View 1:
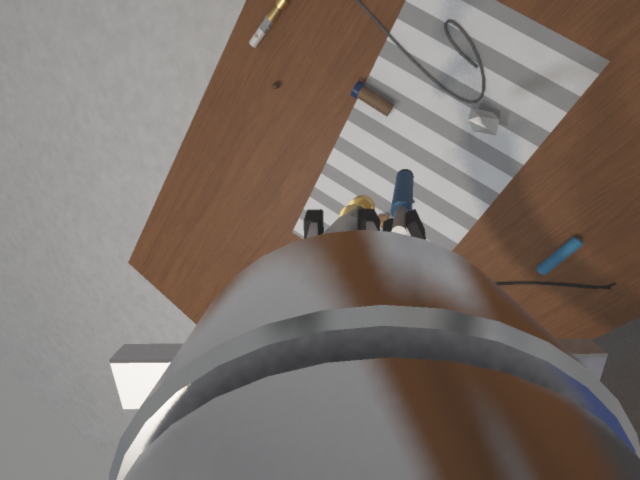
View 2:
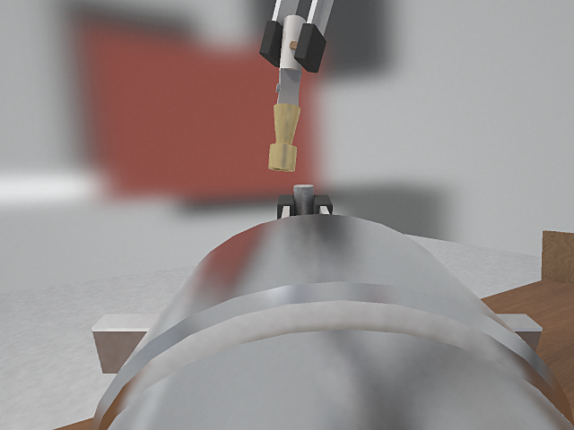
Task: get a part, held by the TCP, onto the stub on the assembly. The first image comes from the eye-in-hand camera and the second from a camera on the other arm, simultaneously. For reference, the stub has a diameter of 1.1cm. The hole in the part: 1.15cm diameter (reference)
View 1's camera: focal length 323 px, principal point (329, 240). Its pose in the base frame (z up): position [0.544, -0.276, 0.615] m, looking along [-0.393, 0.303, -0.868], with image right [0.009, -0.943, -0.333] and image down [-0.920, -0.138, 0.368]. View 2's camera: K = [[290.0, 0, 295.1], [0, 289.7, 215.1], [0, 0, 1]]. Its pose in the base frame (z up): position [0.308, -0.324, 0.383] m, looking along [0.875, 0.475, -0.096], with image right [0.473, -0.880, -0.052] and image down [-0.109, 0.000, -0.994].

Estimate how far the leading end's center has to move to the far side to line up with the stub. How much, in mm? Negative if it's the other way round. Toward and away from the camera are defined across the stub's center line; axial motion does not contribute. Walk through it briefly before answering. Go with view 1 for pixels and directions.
View 1: leading end at (362, 207), stub at (398, 232)
View 2: leading end at (281, 169), stub at (303, 185)
Let g be the gap along the axis, d the offset away from view 1's camera, and s the offset to the right in view 1
s ≈ -29.8 mm
In view 1 it looks -15.7 mm out along the axis: 0.46 g + 0.88 d + 0.11 s = -15.7
In view 2 it looks 10.8 mm out along the axis: 0.99 g - 0.12 d - 0.08 s = 10.8
Solving: g = 6.4 mm, d = -17.5 mm
Final answer: +17.5

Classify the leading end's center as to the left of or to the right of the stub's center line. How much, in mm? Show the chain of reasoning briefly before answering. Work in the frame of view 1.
Leading end at (362, 207), stub at (398, 232)
Gap along the axis ≈ 6.4 mm
Pushed straight on, it lands at (364, 203)
Its miss has a component of 40.3 px left
Scale that way ≈ 1.35 px/mm
Offset = 40.3 / 1.35 = 29.9 mm
Final answer: 29.9 mm left

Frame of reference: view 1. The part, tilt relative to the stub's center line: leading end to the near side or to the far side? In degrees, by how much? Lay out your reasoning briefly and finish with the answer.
If it were straight, the part would be seen about 25° from end-on
It's seen about 13° from end-on
Its back end leans 25 - 13 = 12° to the near side, so its leading end points to the far side
Final answer: 12 deg to the far side
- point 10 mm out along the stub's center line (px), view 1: (398, 238)
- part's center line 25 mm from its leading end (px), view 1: (357, 213)
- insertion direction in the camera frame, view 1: [0.23, -0.48, 0.85]
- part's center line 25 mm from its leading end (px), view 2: (284, 131)
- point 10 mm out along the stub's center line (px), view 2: (303, 167)
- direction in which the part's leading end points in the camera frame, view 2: [-0.09, 0.99, 0.05]
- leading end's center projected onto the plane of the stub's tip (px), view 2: (281, 179)

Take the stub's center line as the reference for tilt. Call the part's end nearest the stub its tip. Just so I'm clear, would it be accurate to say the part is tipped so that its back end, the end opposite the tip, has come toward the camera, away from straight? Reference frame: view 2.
No

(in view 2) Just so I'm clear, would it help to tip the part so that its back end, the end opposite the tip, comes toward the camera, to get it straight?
Yes
